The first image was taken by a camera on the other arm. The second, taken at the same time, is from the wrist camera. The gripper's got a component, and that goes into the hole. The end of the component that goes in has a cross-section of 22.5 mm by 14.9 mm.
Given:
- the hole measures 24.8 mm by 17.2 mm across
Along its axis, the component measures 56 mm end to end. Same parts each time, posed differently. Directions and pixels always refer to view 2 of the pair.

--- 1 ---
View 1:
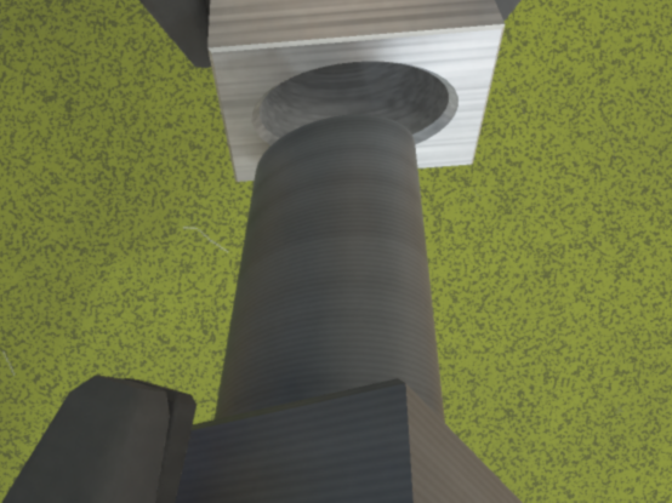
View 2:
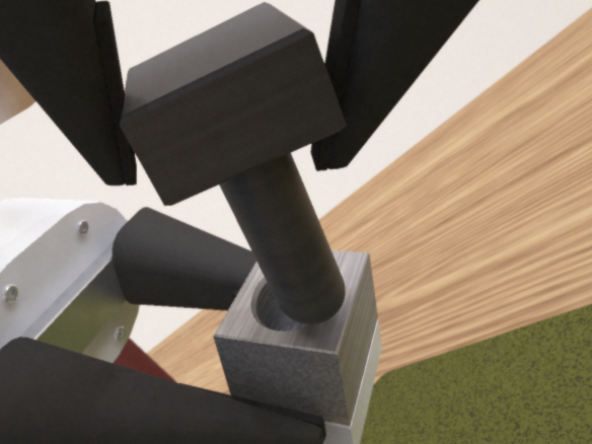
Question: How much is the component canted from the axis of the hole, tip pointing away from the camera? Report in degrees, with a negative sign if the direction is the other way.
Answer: +3.3
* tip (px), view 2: (308, 287)
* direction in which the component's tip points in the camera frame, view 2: [0.43, 0.80, 0.41]

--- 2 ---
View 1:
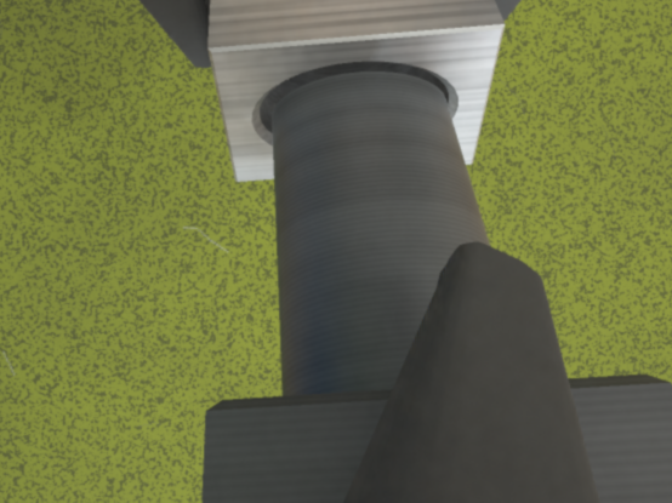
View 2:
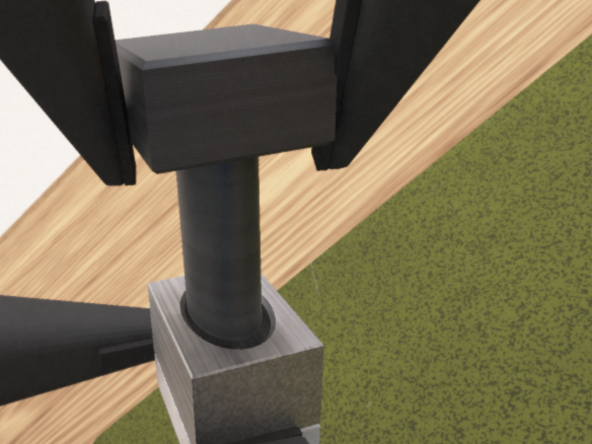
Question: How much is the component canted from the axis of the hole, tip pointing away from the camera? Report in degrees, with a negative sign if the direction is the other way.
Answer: +0.3
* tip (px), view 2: (223, 308)
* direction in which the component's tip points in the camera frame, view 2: [0.08, 0.92, 0.38]

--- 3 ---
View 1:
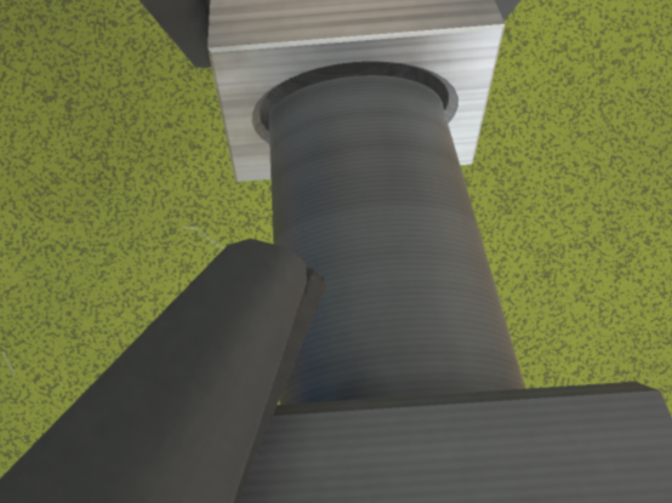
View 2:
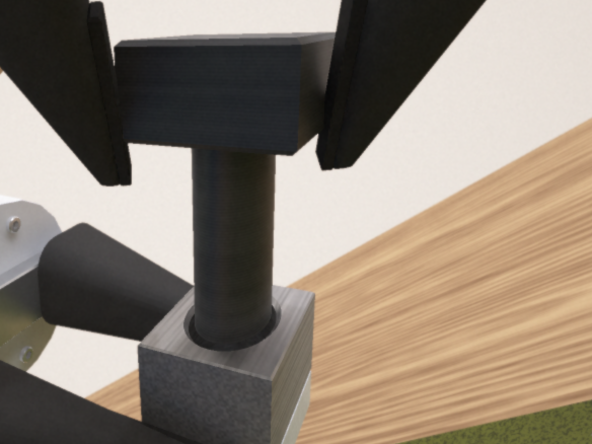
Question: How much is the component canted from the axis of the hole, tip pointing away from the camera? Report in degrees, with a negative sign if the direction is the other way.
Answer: 0.0
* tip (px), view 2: (233, 315)
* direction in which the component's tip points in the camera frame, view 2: [0.03, 0.96, 0.29]

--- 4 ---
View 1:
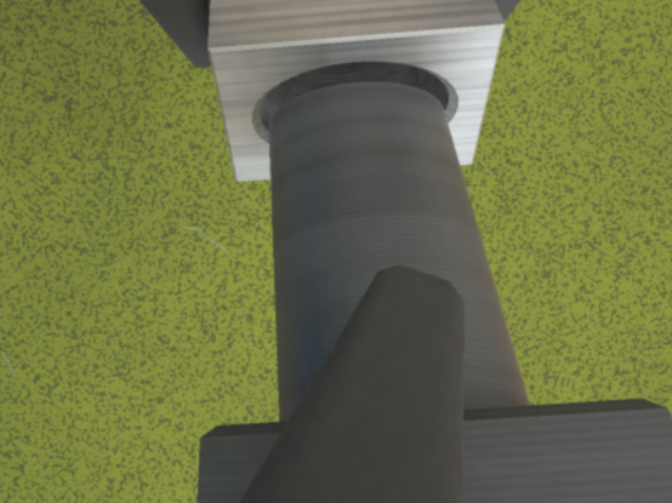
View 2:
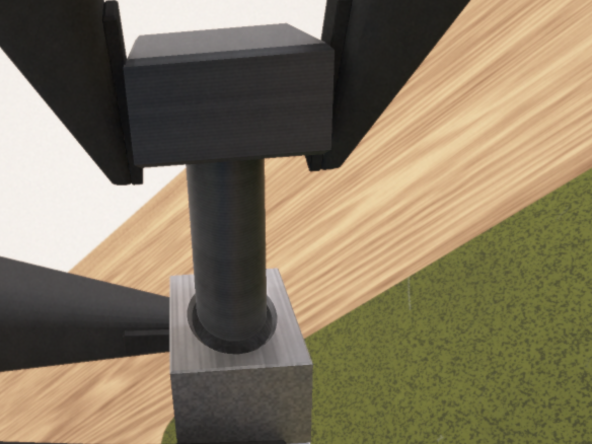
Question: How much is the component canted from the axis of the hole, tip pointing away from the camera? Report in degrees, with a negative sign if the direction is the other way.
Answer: 0.0
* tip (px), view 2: (231, 307)
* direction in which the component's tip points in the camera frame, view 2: [0.08, 0.92, 0.38]

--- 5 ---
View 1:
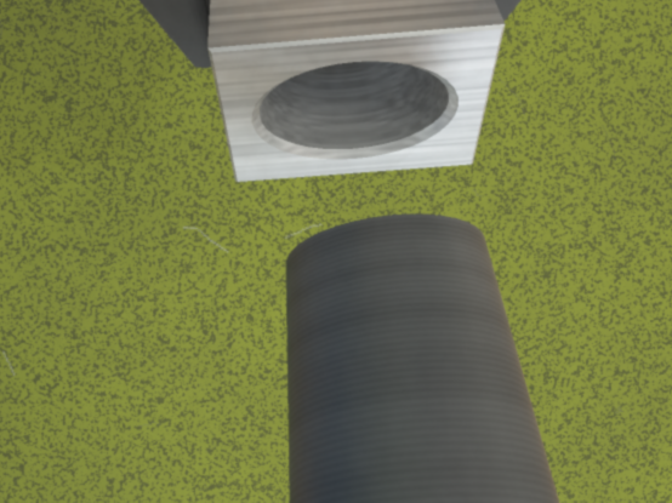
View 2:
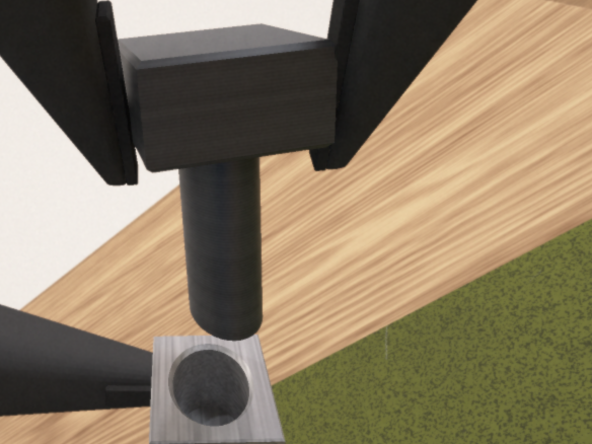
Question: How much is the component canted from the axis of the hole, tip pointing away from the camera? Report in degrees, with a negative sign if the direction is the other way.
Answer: +2.0
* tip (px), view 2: (224, 308)
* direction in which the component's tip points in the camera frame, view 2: [0.08, 0.92, 0.38]

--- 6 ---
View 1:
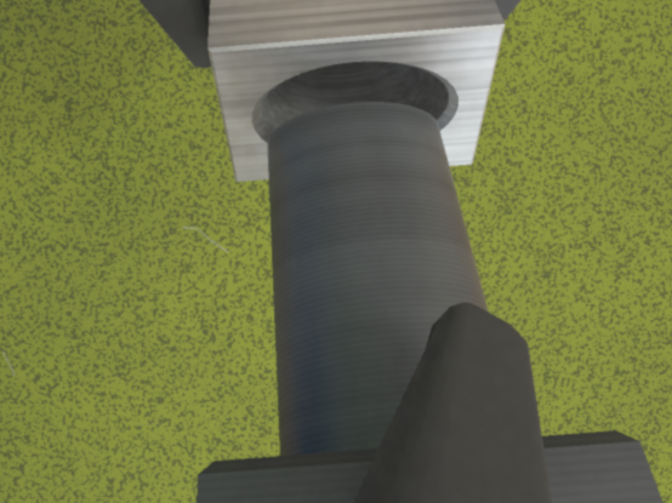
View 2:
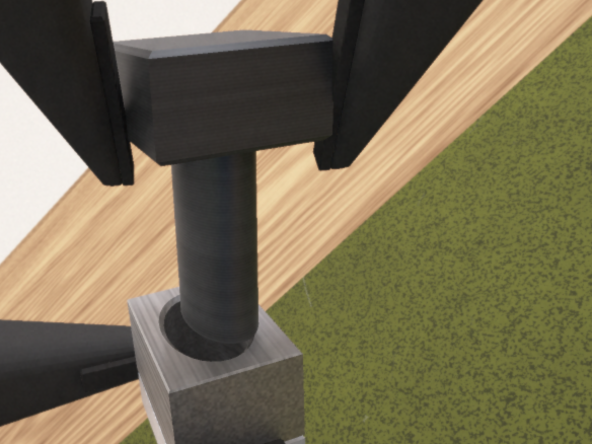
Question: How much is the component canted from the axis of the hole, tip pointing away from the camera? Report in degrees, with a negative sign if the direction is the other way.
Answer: -0.9
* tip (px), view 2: (218, 313)
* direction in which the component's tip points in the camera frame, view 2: [0.06, 0.94, 0.33]
